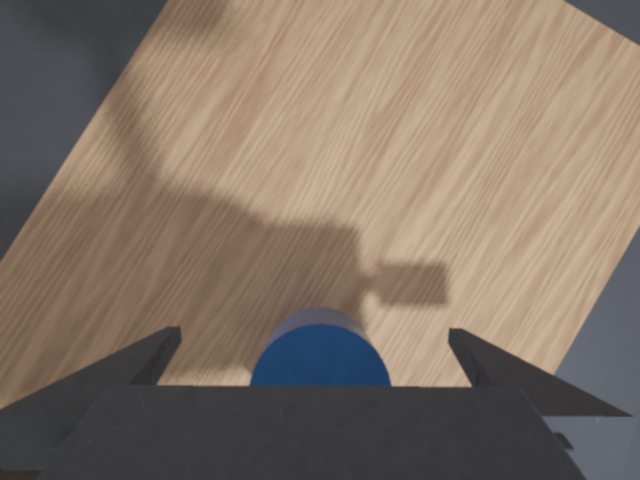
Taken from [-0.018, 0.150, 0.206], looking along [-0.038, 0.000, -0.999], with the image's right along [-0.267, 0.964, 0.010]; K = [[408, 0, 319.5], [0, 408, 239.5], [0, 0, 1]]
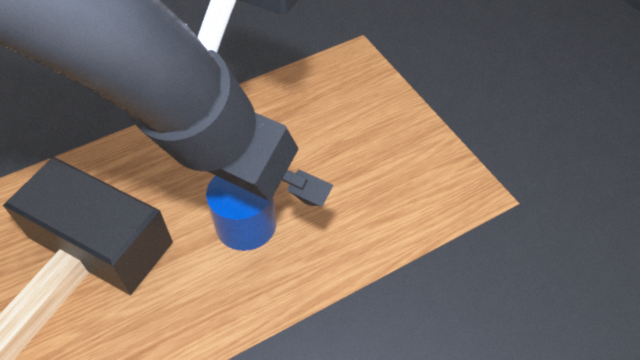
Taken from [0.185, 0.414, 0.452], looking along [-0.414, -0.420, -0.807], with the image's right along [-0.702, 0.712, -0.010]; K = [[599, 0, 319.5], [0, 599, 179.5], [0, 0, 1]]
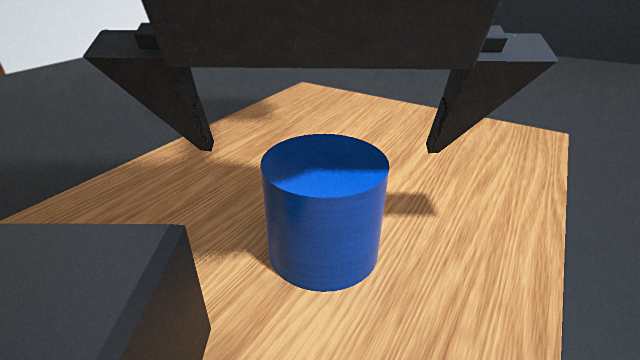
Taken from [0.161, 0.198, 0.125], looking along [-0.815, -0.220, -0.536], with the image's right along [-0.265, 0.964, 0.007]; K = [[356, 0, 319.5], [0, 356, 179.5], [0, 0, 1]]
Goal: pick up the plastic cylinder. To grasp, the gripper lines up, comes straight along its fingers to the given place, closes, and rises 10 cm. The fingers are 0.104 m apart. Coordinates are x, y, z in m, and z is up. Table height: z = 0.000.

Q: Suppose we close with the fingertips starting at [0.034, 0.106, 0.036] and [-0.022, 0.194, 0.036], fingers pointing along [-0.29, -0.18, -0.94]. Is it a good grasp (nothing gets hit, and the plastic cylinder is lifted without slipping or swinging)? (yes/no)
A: no

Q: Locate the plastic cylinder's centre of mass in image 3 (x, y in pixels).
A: [324, 208]
